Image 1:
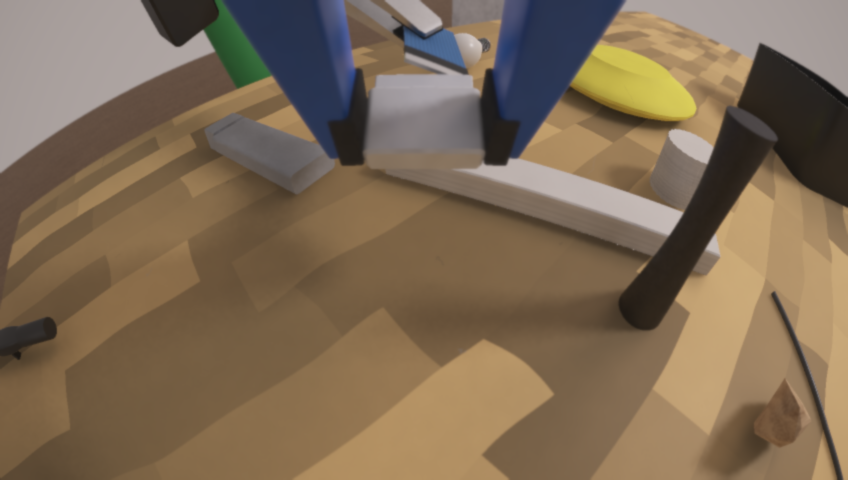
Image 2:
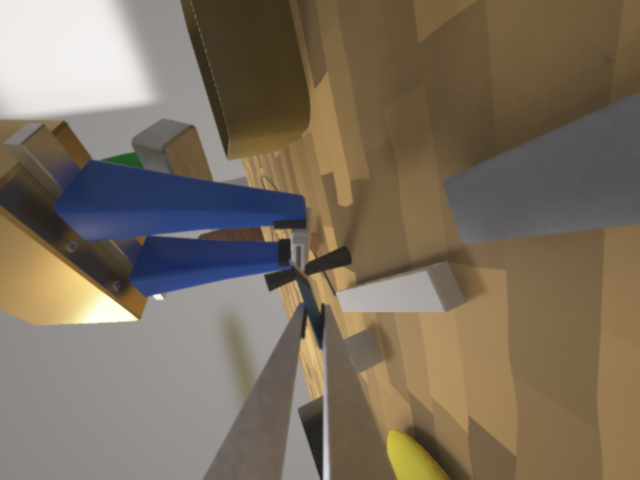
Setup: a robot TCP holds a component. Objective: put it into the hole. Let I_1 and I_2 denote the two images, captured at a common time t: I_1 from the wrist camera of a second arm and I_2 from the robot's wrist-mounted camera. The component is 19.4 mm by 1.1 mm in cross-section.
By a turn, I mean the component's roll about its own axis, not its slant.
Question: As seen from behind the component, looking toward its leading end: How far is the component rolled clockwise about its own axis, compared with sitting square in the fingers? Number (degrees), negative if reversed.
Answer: -25
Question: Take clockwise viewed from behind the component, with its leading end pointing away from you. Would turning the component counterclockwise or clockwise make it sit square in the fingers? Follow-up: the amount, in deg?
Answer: 25° clockwise
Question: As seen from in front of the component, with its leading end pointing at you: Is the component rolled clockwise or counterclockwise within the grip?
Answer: Clockwise
